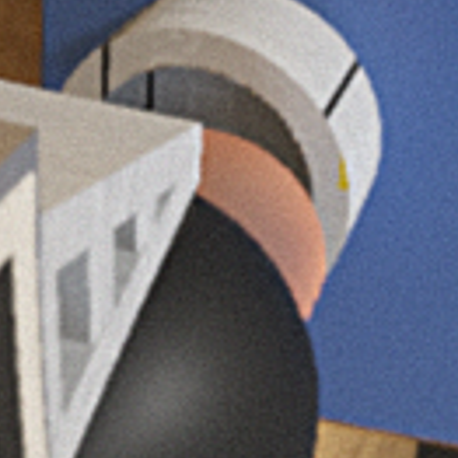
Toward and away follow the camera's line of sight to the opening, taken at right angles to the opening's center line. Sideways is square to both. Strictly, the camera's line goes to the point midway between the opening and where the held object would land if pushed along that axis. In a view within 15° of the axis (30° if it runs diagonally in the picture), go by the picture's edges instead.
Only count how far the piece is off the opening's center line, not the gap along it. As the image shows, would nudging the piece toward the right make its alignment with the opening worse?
Yes
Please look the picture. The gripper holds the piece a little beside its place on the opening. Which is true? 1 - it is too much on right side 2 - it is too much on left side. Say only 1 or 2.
1
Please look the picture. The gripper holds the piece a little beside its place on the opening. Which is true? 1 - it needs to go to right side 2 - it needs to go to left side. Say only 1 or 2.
2
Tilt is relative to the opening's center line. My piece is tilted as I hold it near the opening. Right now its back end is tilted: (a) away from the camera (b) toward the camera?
b
